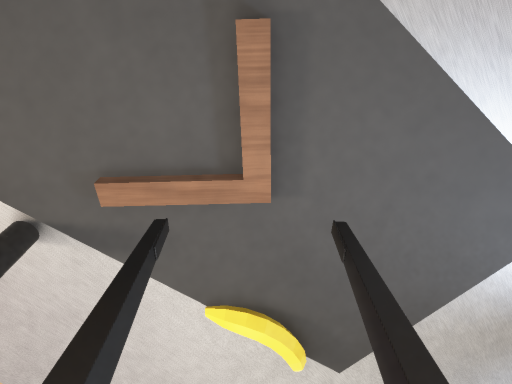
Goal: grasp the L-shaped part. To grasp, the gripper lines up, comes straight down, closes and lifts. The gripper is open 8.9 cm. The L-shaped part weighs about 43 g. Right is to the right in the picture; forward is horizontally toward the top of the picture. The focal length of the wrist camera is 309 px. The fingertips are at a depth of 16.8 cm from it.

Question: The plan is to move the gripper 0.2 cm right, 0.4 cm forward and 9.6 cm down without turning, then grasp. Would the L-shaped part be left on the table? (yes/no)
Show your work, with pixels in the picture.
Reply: Open fingertips: [198, 150] and [309, 152]
Their height above the table: 0.7 cm
Way in: clear.
The fingers overlap it by 0.4 cm from their tips.
Width at the pads: 2.2 cm
Once gripped, the pads press on it head-on.
Weight: about 43 g
Center of mass: [213, 156], 3.5 cm horizontally from the middle of where it's gripped
The pads can hold that.
Answer: no

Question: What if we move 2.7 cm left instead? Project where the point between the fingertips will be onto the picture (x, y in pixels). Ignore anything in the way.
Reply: [200, 225]

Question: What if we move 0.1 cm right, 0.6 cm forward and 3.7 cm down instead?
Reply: [253, 182]

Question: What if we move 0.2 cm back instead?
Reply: [250, 227]

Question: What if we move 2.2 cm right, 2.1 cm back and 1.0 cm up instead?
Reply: [291, 266]

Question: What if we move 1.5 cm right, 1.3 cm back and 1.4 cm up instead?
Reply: [279, 261]

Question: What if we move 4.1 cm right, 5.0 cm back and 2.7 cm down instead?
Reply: [310, 260]

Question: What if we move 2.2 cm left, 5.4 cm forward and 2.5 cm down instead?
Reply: [208, 114]

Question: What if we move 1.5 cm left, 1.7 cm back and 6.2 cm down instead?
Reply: [230, 195]
